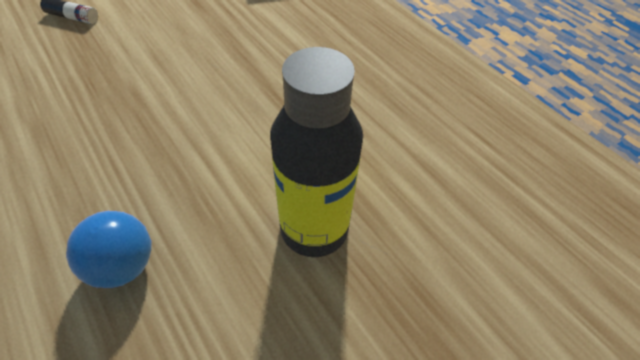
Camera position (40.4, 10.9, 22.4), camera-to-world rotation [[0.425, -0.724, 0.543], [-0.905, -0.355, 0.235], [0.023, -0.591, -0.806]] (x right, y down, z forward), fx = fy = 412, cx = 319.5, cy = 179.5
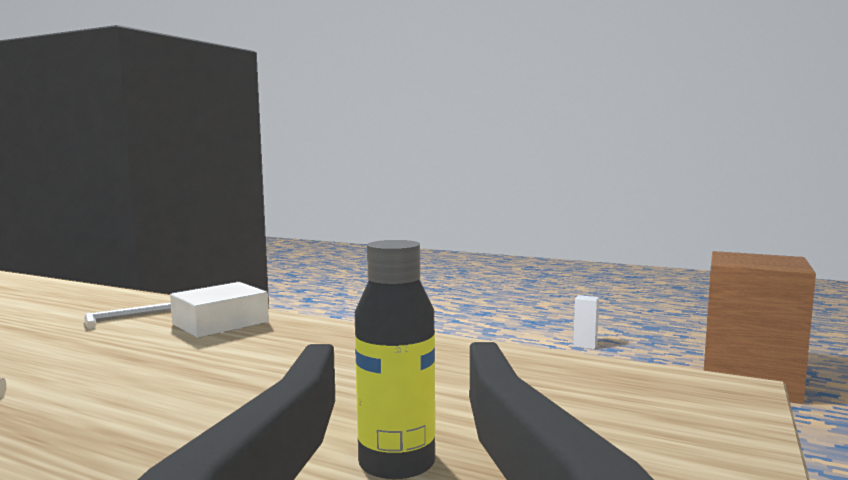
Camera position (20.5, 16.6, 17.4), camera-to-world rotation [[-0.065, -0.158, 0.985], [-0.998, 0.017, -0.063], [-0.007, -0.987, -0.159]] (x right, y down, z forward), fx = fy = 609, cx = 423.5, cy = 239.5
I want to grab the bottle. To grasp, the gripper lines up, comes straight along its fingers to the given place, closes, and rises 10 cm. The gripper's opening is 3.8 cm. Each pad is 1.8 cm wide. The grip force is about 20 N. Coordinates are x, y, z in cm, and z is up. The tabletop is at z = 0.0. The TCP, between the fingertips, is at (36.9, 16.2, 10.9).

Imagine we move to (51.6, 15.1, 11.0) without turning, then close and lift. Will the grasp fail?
Yes.
